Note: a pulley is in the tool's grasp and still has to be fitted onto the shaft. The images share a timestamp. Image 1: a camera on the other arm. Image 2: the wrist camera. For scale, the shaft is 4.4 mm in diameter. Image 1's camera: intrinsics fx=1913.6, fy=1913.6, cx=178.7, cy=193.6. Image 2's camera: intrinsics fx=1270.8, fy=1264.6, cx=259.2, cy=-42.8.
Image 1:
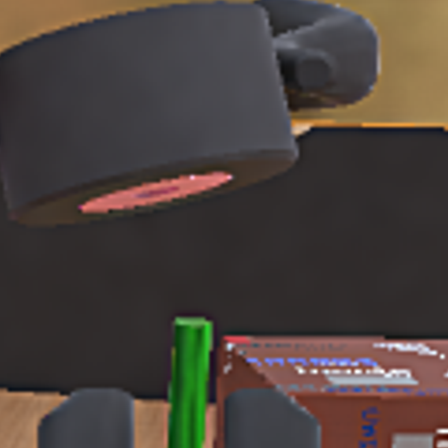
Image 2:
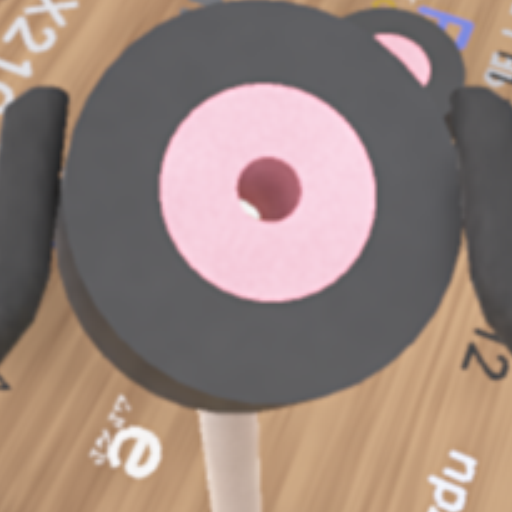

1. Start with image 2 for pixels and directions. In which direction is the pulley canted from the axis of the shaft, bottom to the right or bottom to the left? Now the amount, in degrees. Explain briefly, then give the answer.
Bottom at [233, 227]
10 mm back along its center line: [251, 208]
If it were straight, that would be at [230, 177]
The difference has a component of 18.3 px to the right
At about 10.59 px/mm, that's 18.3 / 10.59 = 1.7 mm
Its tail end leans asin(1.7 / 10) = 10° that way, so its bottom points to the left
Final answer: 10° left
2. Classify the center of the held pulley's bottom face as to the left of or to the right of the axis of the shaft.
right
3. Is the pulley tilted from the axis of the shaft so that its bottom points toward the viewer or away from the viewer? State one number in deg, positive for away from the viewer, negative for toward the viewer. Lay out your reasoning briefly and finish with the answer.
Bottom at [233, 227]
10 mm back along its center line: [251, 208]
If it were straight, that would be at [230, 177]
The difference has a component of 29.3 px toward the viewer
At about 9.3 px/mm, that's 29.3 / 9.3 = 3.2 mm
Its tail end leans asin(3.2 / 10) = 19° that way, so its bottom points away from the viewer
Final answer: 19
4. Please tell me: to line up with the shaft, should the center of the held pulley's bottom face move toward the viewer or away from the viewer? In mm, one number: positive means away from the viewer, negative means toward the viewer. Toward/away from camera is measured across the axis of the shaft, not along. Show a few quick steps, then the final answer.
Image 2: bottom at [233, 227], shaft at [211, 206]
Image 1: bottom at [155, 193], shaft at [192, 322]
Let g be the gap along the axis, d the offset away from image 2's camera, and s the offset to the right in image 2
s ≈ 2.2 mm
In image 2 it looks -2.3 mm out along the axis: 0.49 g + 0.87 d - 0.01 s = -2.3
In image 1 it looks 15.4 mm out along the axis: 0.98 g - 0.19 d - 0.06 s = 15.4
Solving: g = 13.8 mm, d = -10.4 mm
Final answer: 10.4
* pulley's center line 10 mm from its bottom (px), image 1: [138, 113]
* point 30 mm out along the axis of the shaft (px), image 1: [207, 67]
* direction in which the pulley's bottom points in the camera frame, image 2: [-0.19, 0.38, 0.91]
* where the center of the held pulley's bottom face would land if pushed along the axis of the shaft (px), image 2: [236, 288]
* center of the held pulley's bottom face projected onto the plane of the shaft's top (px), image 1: [149, 304]
